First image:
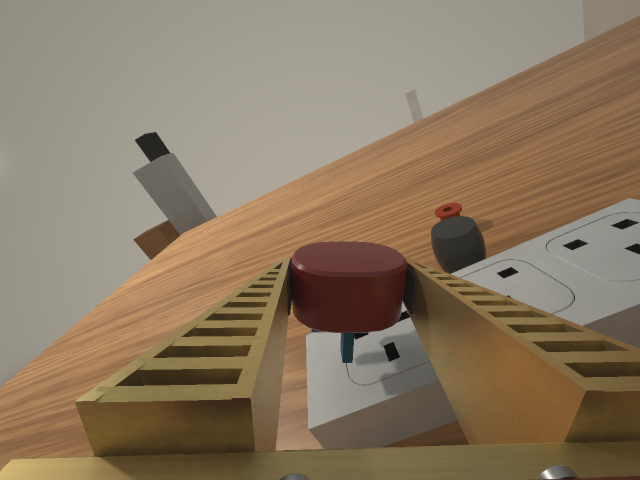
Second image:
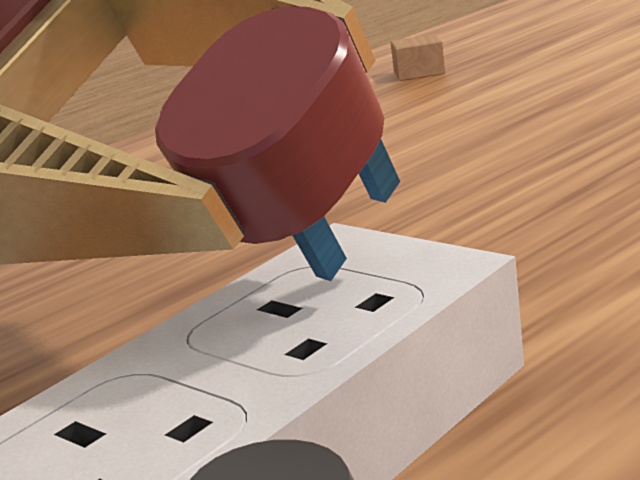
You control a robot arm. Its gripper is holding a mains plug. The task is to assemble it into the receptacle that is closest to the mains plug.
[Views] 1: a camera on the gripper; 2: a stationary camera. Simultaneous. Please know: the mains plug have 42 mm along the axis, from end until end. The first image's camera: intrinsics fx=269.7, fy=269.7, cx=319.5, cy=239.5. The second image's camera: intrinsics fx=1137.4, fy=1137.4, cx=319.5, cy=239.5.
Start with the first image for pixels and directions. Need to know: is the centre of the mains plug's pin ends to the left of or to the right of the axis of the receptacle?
Left
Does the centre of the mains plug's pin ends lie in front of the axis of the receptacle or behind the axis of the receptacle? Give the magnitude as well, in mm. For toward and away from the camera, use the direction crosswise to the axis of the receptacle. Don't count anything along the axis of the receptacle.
In front, 3.9 mm
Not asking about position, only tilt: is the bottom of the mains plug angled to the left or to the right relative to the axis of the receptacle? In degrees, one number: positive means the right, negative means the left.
-27
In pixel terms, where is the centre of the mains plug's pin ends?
[343, 344]
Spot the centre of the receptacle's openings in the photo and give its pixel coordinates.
[386, 339]
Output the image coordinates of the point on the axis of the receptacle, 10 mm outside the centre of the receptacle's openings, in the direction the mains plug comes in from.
[379, 324]
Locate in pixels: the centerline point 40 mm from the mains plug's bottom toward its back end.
[348, 259]
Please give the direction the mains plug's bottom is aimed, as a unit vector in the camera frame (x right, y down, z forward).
[-0.02, 0.95, 0.32]
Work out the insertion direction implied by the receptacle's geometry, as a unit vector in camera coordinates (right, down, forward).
[0.43, 0.82, 0.38]
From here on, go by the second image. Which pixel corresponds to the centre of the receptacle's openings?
[306, 315]
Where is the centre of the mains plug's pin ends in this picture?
[325, 220]
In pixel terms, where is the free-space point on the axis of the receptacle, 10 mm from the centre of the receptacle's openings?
[299, 272]
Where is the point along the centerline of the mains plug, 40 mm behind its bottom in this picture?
[252, 85]
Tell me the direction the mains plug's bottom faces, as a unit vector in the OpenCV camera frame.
[0.35, 0.63, 0.69]
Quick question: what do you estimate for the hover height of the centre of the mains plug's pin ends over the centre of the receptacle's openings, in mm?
13.7 mm
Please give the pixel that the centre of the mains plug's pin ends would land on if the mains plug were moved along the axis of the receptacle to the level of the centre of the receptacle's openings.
[333, 277]
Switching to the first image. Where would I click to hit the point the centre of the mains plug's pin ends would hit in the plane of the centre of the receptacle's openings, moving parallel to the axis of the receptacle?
[355, 364]
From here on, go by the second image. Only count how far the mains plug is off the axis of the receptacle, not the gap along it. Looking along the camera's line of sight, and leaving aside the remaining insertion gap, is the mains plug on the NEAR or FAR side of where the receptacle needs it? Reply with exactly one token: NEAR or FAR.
FAR
